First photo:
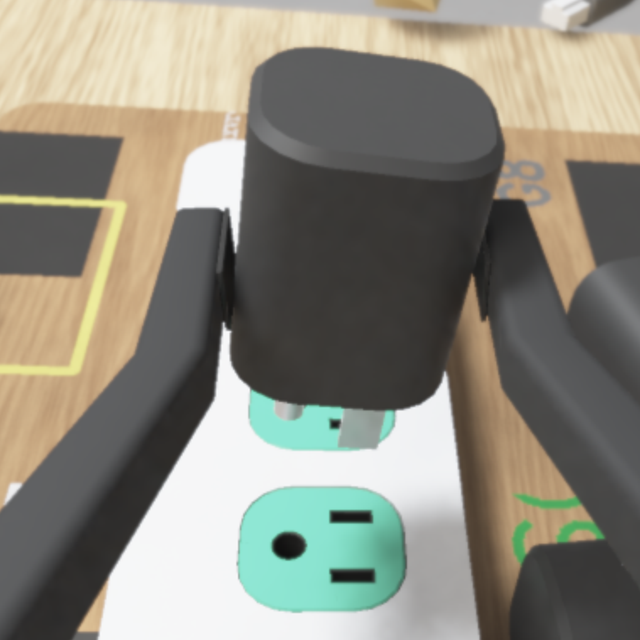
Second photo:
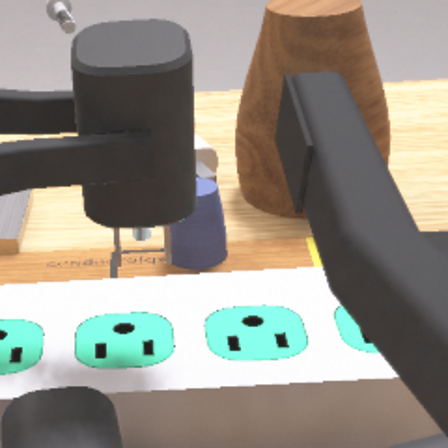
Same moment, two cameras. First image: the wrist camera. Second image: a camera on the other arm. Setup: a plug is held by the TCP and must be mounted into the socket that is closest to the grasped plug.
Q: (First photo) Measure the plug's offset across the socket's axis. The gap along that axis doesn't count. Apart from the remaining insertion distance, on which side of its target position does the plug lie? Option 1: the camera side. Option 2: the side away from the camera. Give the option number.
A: 2
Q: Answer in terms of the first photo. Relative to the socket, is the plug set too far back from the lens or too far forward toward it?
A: Too far back from the lens, 6.4 mm.
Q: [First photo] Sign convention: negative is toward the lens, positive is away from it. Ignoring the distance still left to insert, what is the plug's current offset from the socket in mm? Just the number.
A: 6.4
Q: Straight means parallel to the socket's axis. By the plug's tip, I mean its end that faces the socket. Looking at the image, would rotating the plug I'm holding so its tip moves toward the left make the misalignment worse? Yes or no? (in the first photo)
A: Yes
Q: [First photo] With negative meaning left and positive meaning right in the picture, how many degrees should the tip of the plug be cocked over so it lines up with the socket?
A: 5°
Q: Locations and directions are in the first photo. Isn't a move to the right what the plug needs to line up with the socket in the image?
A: Yes
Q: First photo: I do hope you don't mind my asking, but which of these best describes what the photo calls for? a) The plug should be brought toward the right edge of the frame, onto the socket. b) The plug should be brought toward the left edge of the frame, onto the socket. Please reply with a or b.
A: a
